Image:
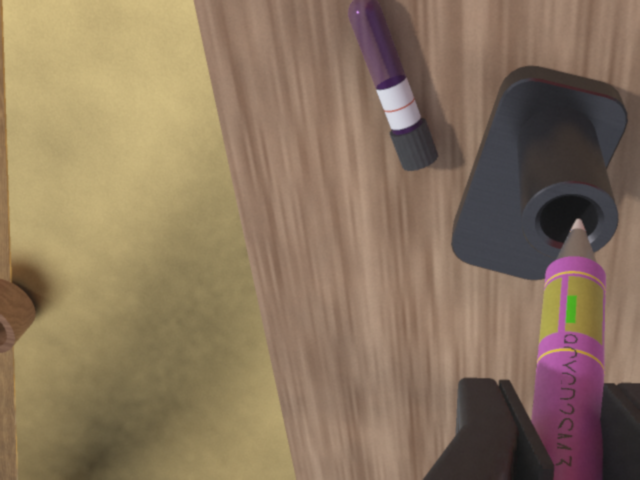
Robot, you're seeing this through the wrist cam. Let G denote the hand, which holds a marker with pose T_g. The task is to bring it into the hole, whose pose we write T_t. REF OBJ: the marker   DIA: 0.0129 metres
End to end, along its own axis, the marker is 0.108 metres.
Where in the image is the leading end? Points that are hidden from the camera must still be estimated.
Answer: (578,221)
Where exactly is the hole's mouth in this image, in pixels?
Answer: (569,222)
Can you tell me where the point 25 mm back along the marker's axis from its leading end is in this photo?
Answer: (574,297)
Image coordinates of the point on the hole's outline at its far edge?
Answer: (573,245)
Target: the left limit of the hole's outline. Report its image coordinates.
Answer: (540,227)
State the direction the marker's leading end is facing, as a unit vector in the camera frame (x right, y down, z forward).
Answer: [0.29, -0.69, 0.66]
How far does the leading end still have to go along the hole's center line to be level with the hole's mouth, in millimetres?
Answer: 11 mm
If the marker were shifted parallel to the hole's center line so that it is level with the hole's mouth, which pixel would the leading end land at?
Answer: (574,198)
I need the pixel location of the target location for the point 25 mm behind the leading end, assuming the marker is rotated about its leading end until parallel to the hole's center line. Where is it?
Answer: (589,282)
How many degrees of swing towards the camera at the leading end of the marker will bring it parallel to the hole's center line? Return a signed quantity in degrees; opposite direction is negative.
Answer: -9
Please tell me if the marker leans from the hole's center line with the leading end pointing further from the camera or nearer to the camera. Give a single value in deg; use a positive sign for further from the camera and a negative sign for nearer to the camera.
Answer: -9
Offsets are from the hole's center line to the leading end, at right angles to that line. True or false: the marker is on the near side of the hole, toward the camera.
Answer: True
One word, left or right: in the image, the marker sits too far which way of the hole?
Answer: right
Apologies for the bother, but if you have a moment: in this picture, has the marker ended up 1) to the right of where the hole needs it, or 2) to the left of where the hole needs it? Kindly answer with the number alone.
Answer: 1
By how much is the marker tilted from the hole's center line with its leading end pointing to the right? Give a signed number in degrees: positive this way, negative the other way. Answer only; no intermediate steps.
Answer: 8
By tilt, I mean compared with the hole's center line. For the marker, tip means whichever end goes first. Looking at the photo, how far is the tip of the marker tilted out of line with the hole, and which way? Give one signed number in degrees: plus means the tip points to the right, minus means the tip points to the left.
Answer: 8°
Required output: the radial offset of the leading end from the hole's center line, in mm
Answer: 7
